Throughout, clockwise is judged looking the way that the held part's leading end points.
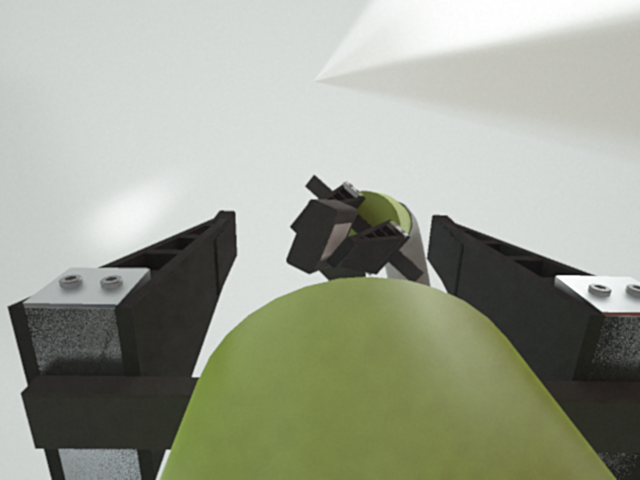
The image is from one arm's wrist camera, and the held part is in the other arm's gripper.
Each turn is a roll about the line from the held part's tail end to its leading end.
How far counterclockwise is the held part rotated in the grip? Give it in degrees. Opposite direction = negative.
-18
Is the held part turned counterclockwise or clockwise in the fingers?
clockwise
